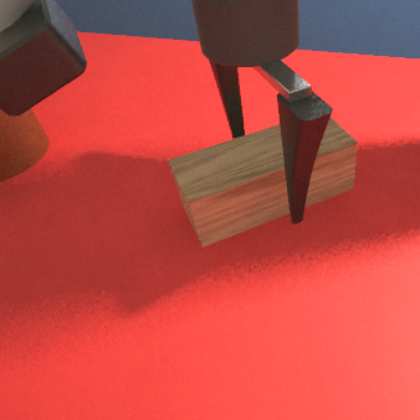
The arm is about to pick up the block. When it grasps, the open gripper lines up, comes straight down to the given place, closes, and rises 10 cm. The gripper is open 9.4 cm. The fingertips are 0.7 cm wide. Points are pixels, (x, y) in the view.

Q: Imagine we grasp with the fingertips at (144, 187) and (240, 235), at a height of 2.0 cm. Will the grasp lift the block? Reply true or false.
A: false
